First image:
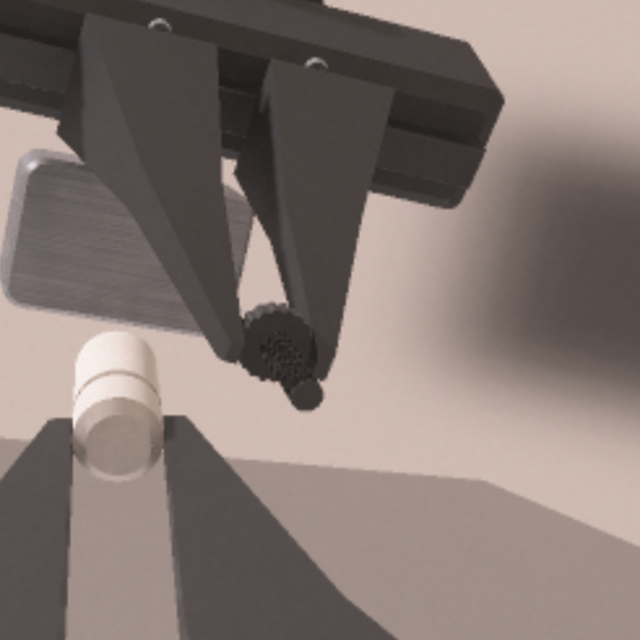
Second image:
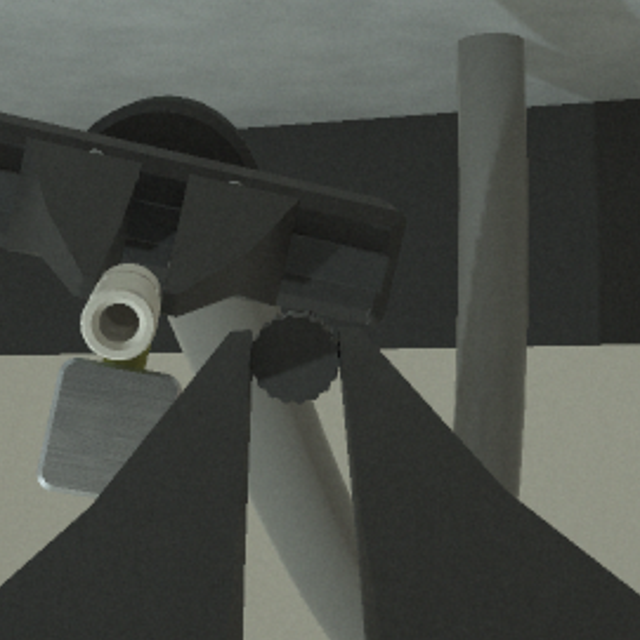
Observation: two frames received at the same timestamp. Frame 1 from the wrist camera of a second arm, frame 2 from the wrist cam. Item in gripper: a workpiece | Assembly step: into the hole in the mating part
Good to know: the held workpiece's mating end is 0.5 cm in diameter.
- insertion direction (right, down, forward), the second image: [-0.11, -0.13, 0.99]
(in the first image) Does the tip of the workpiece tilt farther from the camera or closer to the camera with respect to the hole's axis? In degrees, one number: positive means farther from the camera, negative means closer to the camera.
3
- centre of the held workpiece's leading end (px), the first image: [307, 396]
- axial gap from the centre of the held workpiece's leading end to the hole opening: 0.003 m
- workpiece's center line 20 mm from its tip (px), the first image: [272, 342]
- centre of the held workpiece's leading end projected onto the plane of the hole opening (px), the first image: [310, 405]
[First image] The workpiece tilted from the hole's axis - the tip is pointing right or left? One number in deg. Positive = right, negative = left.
7
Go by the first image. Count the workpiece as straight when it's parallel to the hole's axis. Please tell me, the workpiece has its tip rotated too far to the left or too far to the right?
Too far to the right.
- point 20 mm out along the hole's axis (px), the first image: [115, 317]
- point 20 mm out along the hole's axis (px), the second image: [107, 355]
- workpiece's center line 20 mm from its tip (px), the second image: [295, 356]
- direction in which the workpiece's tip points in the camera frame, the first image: [0.18, 0.36, -0.91]
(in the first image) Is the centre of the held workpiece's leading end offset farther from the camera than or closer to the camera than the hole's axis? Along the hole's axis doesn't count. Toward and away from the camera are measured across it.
farther
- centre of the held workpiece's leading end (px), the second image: [304, 325]
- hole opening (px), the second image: [118, 324]
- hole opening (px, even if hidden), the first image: [116, 368]
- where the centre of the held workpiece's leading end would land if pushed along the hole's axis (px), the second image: [302, 321]
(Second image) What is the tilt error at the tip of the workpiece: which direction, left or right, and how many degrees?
Right, 8°
